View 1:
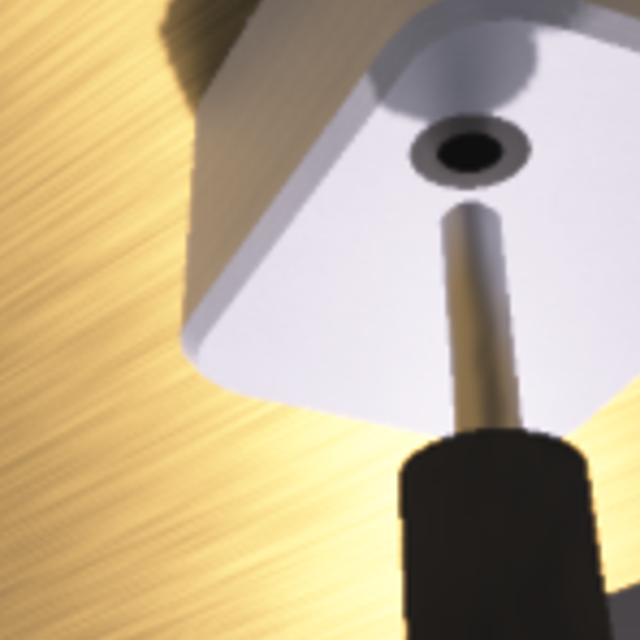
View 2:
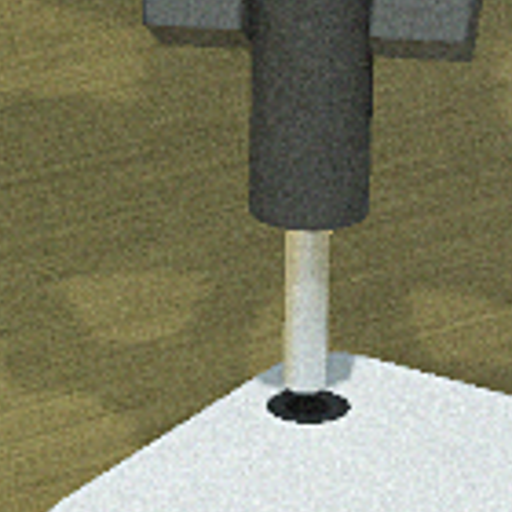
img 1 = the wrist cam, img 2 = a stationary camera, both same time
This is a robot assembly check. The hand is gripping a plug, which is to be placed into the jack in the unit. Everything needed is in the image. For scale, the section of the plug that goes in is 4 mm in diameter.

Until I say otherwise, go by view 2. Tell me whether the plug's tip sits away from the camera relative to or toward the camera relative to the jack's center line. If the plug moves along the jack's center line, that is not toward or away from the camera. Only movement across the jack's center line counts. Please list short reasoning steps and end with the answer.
View 2: tip at (304, 388), jack at (308, 406)
View 1: tip at (469, 213), jack at (470, 152)
Let g be the gap along the axis, d the offset away from view 2's camera, and s the offset to the right in view 2
s ≈ -0.4 mm
In view 2 it looks 1.6 mm out along the axis: 0.91 g + 0.42 d = 1.6
In view 1 it looks 4.0 mm out along the axis: 0.79 g - 0.61 d = 4.0
Solving: g = 3.0 mm, d = -2.7 mm
Answer: Toward

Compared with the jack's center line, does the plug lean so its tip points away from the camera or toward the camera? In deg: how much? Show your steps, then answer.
If it were straight, the plug would be seen about 65° from end-on
It's seen about 65° from end-on
Its rear end leans 65 - 65 = 0°
Answer: 0°
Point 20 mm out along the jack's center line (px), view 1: (496, 435)
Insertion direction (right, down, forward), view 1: [-0.01, -0.71, 0.71]
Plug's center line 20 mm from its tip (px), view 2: (309, 188)
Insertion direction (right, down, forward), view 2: [-0.03, 0.90, 0.44]
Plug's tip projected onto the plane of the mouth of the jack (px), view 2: (303, 417)
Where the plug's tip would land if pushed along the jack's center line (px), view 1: (466, 176)
